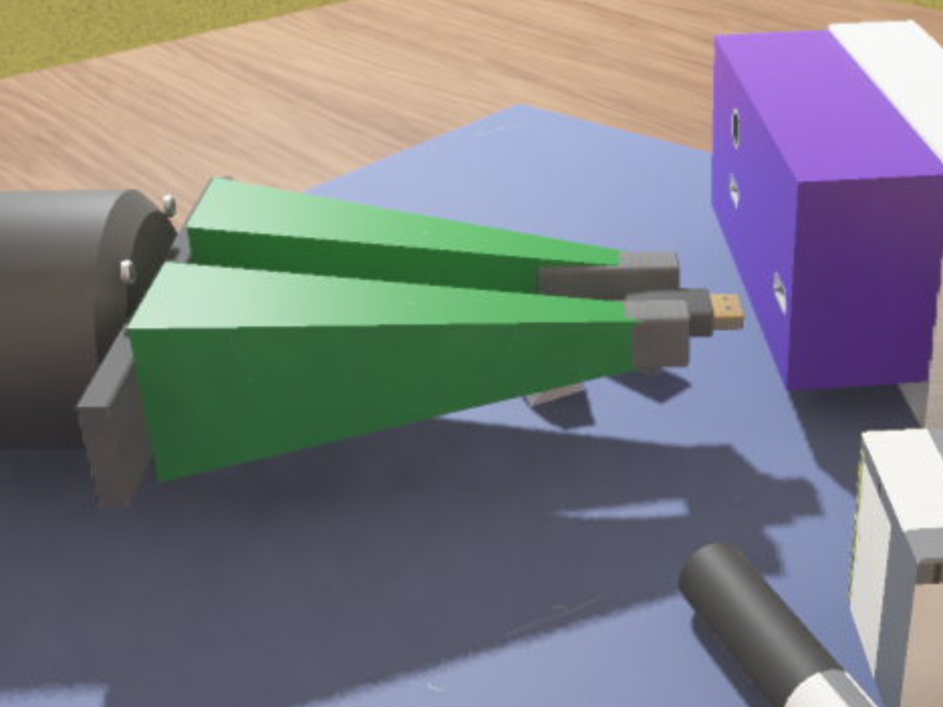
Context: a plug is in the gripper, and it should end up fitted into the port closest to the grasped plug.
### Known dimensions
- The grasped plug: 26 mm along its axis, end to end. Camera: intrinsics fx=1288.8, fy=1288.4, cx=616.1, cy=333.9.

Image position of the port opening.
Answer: (780, 293)
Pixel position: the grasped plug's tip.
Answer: (740, 311)
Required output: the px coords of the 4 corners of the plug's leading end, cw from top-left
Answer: (738, 292), (744, 314), (743, 331), (737, 308)
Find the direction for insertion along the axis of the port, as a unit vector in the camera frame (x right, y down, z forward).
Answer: [1.00, -0.06, 0.08]
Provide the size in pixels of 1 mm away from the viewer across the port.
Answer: 0.9
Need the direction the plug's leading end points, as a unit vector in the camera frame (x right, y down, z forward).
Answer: [1.00, -0.02, 0.05]
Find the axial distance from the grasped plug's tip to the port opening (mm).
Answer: 10 mm
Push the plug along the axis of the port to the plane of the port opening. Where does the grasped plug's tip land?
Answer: (783, 308)
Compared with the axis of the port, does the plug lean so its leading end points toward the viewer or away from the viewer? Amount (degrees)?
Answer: Toward, 2°
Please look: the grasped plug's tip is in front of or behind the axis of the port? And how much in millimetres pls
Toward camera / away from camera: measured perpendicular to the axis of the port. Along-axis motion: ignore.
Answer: Can't tell exactly from this view: somewhere between 11 mm in front and 1 mm in front. A closer look or another angle would help.
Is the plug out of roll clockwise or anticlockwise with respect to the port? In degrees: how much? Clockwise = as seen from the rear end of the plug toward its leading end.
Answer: 0°
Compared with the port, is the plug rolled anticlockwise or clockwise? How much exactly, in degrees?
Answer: 0°
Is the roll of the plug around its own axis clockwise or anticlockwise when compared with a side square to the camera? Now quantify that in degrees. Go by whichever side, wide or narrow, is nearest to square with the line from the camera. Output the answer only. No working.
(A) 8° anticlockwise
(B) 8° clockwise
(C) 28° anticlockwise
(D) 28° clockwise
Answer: D
